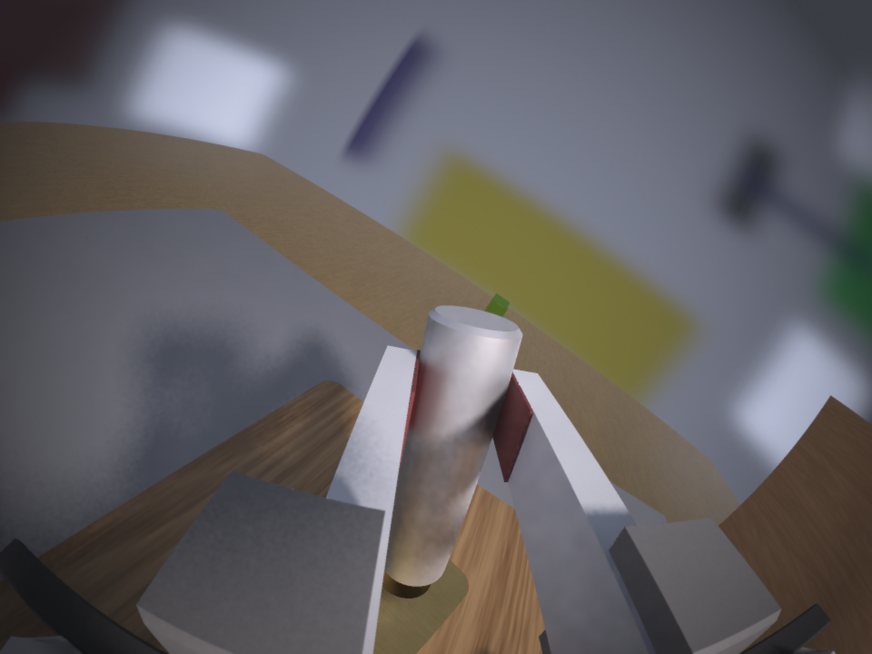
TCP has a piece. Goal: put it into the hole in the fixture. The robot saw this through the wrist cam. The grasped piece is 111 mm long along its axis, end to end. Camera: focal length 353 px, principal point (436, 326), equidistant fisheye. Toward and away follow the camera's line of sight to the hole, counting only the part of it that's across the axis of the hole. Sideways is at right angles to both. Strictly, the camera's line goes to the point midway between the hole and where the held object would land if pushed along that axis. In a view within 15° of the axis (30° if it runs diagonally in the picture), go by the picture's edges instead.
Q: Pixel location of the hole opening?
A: (402, 568)
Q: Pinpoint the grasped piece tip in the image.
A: (412, 562)
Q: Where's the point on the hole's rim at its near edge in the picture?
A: (380, 585)
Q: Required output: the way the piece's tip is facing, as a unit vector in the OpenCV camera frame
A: [-0.20, 0.95, 0.25]
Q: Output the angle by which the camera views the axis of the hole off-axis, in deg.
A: 36.5°
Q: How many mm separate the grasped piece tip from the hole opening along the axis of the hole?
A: 9.7 mm
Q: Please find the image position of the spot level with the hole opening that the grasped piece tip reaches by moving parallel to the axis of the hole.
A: (402, 570)
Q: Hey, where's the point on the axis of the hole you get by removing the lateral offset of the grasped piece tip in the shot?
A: (412, 560)
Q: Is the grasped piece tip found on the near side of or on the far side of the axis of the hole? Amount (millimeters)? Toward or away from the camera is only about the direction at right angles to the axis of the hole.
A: near side, 1.0 mm
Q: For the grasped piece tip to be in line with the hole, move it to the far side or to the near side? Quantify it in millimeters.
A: far side, 1.0 mm
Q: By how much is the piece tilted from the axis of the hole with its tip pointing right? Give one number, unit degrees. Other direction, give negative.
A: 19.9
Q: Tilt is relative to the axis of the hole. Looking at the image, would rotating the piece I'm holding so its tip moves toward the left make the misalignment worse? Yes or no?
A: No
